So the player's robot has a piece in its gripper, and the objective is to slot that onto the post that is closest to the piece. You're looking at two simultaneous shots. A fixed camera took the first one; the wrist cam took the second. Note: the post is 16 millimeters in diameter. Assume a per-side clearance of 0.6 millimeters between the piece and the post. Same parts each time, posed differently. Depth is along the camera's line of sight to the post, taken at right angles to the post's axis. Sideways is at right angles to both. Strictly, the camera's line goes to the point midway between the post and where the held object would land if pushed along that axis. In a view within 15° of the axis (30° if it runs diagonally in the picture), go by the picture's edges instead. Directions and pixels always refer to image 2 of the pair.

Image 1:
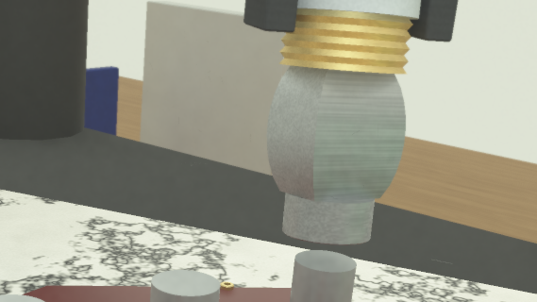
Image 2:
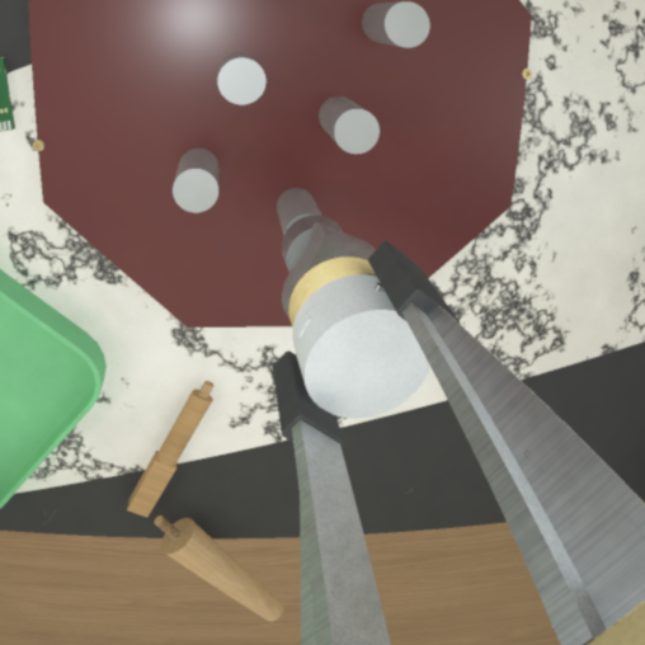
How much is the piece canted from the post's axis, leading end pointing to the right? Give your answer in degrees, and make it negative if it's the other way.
-2

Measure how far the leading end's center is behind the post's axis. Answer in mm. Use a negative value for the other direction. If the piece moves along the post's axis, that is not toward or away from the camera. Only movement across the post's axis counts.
2

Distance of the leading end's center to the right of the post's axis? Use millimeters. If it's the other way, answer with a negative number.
1

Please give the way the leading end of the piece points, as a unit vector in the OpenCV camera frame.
[-0.07, -0.52, 0.85]

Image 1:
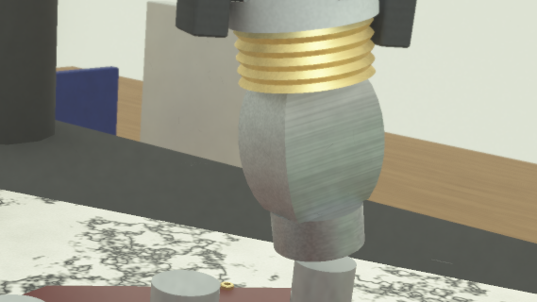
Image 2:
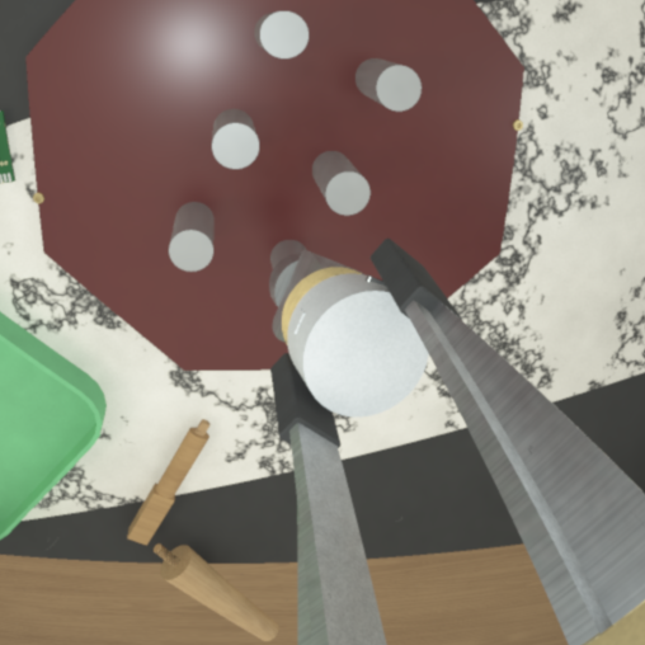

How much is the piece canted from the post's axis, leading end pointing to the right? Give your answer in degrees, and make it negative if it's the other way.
-9

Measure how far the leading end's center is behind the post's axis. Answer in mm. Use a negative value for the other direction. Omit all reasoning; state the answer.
-6

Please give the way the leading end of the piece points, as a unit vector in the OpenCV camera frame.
[-0.12, -0.30, 0.95]

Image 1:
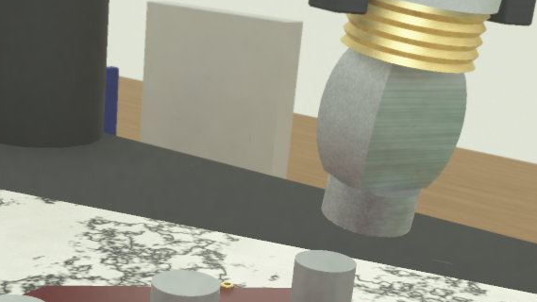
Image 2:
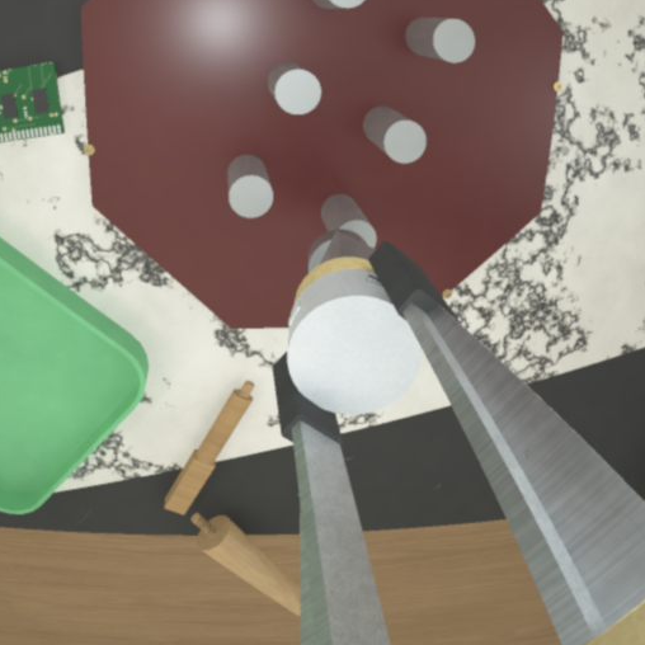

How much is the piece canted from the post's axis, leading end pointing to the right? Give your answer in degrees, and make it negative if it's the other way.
5

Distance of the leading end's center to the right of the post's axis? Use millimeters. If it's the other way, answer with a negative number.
-8

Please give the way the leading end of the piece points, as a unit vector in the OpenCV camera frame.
[0.12, -0.42, 0.90]
